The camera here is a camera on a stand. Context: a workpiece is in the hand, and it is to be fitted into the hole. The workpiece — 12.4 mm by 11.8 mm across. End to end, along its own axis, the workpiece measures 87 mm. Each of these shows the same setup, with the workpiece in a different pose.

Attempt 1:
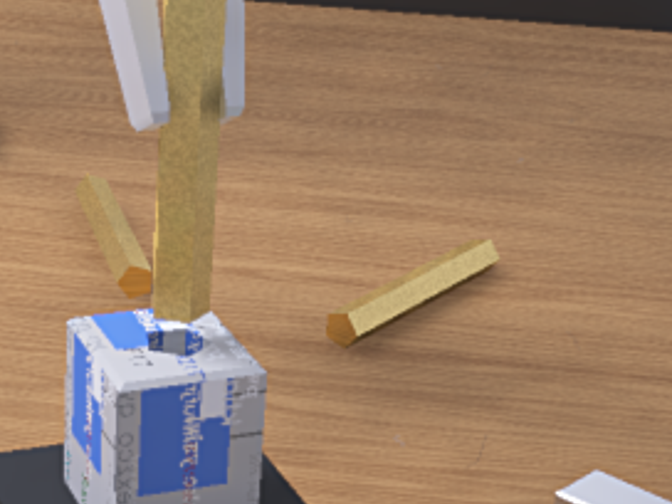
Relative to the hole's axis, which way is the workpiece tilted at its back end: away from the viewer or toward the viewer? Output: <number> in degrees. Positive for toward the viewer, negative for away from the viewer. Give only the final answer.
0

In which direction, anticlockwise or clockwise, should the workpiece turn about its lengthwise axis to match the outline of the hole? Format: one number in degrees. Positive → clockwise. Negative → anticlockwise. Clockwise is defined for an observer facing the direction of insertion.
0

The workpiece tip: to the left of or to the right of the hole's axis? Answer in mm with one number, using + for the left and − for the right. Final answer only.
0
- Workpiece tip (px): (178, 311)
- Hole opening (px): (176, 341)

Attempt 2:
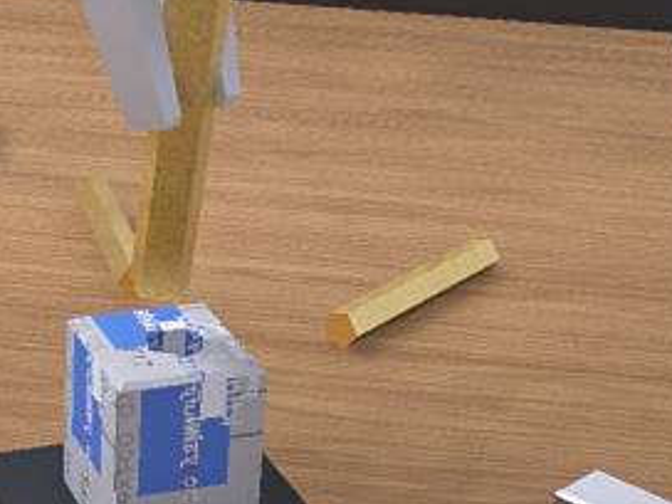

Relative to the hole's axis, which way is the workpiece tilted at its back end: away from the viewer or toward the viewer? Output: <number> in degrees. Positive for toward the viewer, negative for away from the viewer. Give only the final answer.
13

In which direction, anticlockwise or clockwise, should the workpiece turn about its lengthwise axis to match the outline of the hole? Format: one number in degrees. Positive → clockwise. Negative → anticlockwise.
13

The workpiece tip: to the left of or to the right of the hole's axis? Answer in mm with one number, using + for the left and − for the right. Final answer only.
4
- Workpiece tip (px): (159, 285)
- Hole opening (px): (176, 341)

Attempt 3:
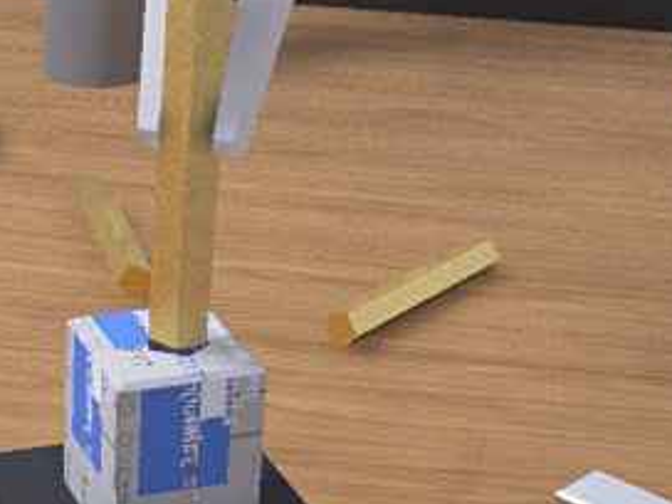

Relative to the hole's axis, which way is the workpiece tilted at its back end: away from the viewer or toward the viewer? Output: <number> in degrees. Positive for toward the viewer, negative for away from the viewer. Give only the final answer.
-1

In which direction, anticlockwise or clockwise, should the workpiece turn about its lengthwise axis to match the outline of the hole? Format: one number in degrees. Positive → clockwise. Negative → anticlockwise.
-26

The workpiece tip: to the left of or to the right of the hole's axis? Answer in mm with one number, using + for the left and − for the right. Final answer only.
0
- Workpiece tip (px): (177, 335)
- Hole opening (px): (176, 341)

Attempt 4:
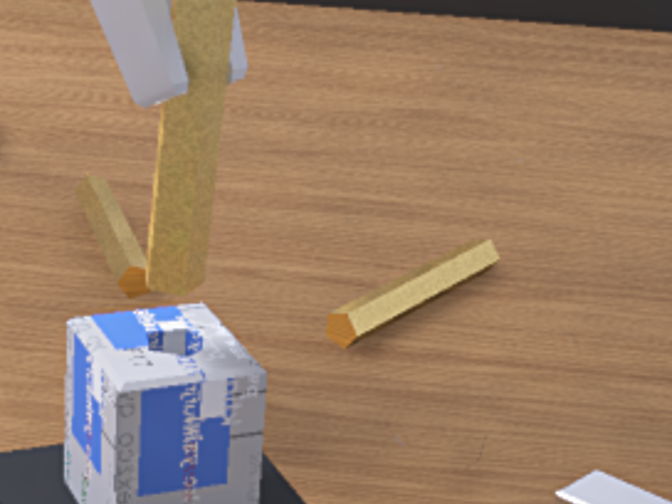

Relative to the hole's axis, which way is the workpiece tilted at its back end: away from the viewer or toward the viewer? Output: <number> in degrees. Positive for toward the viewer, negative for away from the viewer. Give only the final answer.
3

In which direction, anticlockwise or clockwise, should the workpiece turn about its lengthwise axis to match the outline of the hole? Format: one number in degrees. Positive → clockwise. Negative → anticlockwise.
1

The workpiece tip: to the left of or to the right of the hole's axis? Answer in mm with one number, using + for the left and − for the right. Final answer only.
2
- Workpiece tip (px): (172, 281)
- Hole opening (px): (176, 341)
